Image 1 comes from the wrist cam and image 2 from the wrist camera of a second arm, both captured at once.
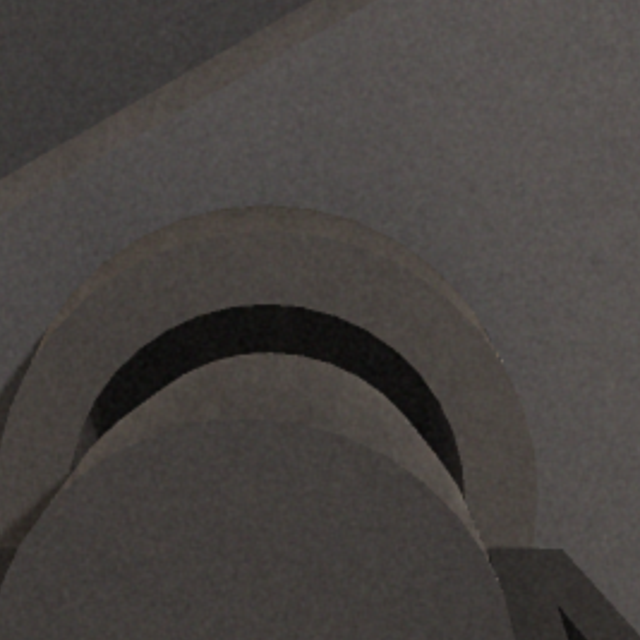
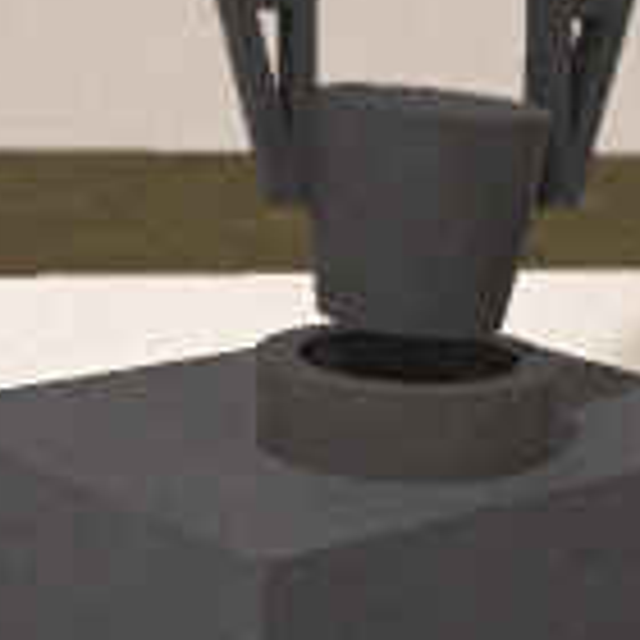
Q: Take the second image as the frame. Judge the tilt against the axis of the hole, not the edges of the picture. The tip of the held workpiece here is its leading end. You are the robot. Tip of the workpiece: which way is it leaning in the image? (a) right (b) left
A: b
